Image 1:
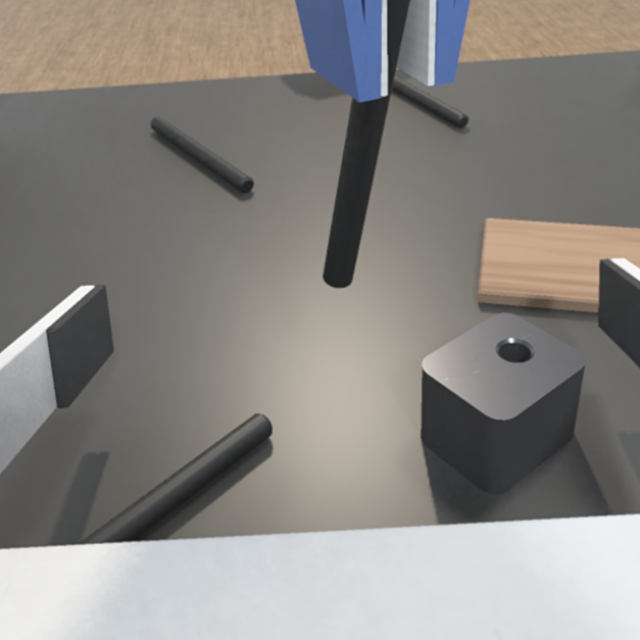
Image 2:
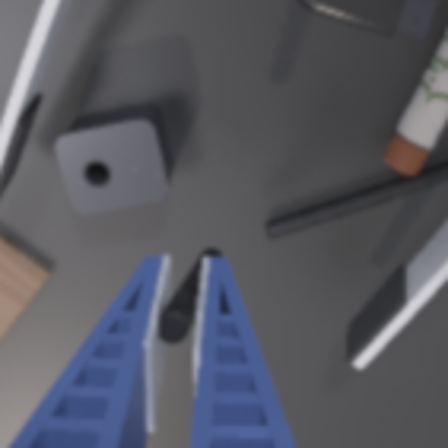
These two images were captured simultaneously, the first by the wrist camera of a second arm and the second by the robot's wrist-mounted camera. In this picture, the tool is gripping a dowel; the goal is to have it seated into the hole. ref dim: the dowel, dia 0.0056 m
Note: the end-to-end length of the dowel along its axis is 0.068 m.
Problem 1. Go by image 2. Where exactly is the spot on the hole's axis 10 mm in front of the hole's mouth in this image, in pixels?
(90, 186)
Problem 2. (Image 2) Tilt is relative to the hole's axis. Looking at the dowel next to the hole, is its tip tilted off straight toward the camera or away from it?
Its tip is tilted off away from the camera.
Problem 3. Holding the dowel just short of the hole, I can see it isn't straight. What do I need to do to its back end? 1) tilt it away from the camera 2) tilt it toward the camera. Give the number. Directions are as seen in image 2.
1
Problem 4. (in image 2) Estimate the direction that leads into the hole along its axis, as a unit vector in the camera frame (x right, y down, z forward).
[0.02, -0.35, 0.94]
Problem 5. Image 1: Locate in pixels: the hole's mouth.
(515, 350)
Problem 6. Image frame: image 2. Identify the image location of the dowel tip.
(212, 258)
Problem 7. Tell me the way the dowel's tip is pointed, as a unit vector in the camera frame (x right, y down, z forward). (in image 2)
[0.08, -0.09, 0.99]
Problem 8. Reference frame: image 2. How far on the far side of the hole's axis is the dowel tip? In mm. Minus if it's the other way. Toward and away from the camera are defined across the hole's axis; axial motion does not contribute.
6
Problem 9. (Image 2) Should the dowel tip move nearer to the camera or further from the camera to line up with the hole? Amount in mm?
6 mm nearer
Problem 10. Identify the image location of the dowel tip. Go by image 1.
(337, 280)
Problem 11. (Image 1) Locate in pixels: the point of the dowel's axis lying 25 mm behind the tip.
(357, 173)
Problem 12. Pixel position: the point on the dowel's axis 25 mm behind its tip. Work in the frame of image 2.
(200, 277)
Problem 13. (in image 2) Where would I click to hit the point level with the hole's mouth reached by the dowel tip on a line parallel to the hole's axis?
(214, 229)
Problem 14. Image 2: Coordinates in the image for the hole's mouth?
(96, 173)
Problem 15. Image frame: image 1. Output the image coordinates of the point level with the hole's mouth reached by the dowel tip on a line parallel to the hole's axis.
(341, 357)
